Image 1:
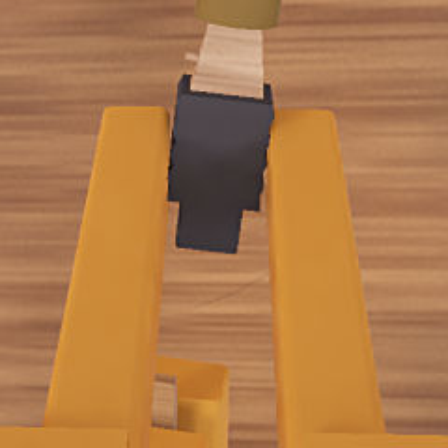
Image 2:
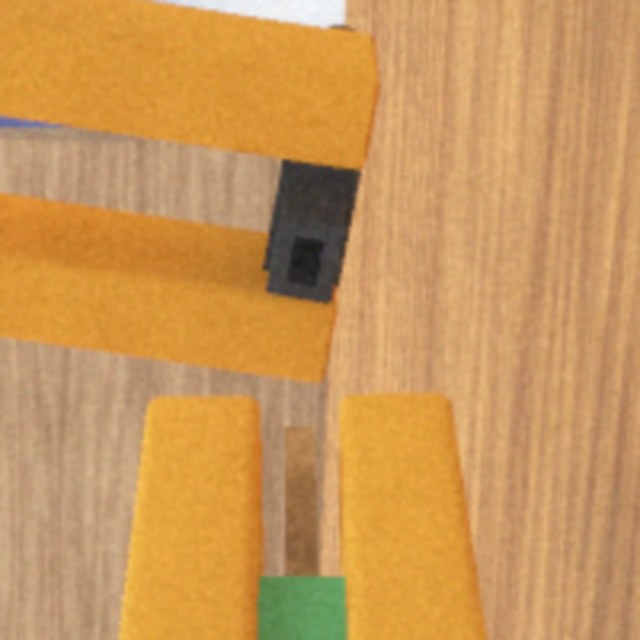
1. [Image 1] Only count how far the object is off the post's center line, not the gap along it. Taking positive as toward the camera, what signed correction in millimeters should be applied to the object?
-1 mm
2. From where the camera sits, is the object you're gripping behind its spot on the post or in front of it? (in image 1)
In front
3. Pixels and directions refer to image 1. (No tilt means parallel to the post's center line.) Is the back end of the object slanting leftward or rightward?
It slants rightward.
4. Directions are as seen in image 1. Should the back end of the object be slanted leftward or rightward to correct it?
It should be slanted leftward.
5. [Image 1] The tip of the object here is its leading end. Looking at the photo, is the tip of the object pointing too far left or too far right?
It's pointing too far left.
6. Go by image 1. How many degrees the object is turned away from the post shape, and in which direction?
10° counterclockwise
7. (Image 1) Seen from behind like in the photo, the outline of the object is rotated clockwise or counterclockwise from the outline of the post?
counterclockwise
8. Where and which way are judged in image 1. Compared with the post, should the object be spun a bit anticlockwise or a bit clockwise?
clockwise
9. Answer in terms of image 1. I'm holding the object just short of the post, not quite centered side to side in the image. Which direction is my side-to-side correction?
Leftward.
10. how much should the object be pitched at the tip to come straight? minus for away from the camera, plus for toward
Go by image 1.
-4°
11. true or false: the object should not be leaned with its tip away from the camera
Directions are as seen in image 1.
false
